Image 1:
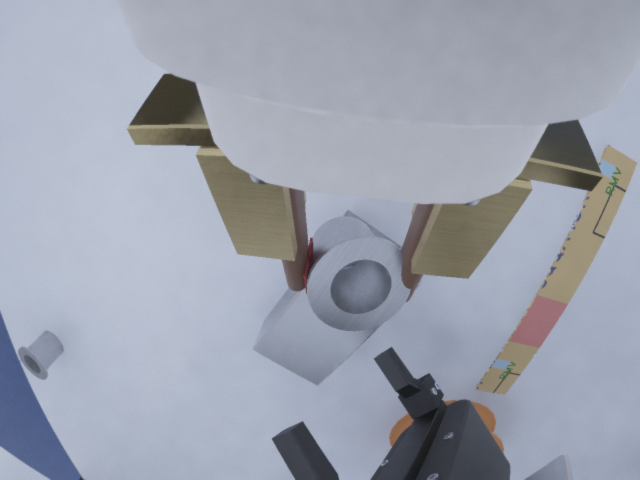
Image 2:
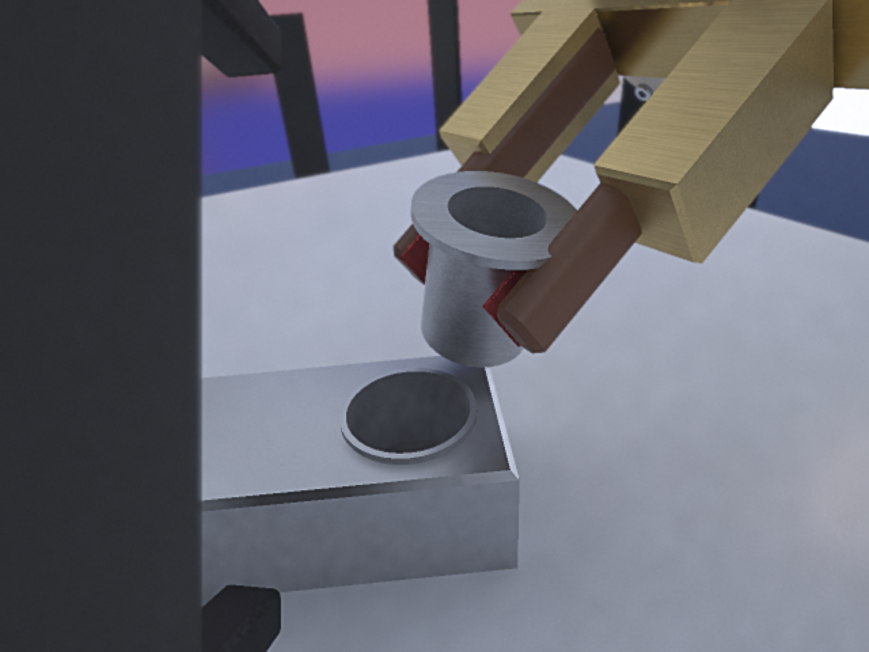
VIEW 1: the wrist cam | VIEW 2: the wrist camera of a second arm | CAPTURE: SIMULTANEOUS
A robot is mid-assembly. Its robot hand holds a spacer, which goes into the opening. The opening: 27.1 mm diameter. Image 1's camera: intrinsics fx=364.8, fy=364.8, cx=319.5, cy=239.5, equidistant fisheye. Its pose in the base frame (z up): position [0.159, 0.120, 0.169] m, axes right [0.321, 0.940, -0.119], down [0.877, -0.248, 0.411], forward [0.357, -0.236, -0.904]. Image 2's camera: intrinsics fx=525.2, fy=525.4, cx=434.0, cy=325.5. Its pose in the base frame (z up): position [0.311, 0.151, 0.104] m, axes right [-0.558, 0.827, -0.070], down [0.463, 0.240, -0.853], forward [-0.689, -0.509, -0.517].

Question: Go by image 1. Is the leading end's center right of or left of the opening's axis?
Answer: left
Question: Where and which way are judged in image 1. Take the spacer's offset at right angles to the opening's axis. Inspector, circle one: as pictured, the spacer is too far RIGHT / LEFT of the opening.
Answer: Left
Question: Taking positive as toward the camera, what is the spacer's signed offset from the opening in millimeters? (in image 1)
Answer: +25.7 mm
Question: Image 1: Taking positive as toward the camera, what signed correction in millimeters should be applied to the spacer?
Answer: -25.7 mm
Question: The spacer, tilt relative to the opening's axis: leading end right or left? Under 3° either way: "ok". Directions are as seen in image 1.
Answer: left
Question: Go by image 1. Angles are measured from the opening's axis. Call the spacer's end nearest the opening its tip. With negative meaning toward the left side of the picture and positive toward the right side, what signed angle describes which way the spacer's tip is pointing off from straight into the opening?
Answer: -14°
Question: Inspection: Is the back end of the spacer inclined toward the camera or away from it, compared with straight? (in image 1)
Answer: The back end is inclined 2° toward the camera.
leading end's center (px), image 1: (342, 246)
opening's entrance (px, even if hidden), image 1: (359, 294)
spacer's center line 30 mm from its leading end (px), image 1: (359, 283)
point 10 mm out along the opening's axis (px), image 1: (358, 306)
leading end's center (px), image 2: (473, 328)
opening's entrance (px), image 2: (408, 408)
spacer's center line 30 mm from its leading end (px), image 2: (495, 222)
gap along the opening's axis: 5.7 mm
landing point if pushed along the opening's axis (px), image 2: (474, 347)
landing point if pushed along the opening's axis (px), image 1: (343, 241)
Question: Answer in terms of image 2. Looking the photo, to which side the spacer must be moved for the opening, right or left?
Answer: Left
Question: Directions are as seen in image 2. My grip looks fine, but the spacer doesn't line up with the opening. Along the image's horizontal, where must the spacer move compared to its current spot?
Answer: To the left of it.
